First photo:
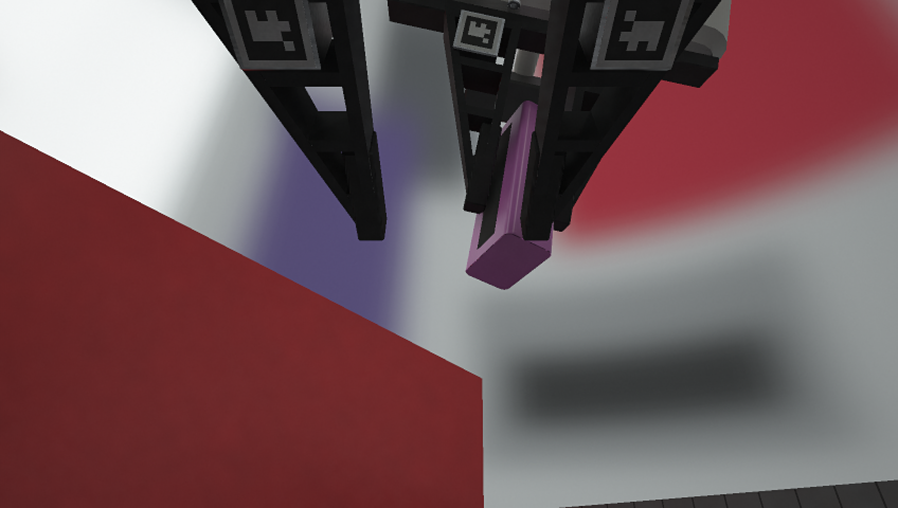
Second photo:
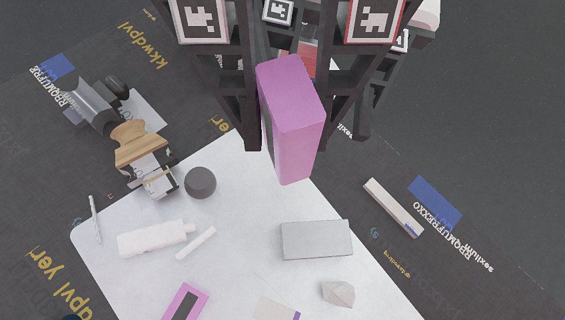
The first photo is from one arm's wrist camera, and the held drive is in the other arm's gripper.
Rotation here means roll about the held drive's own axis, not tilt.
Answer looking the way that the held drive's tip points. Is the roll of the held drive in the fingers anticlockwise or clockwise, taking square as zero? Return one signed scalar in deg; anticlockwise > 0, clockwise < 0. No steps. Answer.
+19
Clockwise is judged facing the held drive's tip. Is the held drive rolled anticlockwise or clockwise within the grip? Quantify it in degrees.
19 deg clockwise
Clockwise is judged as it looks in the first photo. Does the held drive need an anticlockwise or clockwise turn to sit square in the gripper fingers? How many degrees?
19 deg anticlockwise
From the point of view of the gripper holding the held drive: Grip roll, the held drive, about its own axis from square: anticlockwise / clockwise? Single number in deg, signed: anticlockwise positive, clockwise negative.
+19
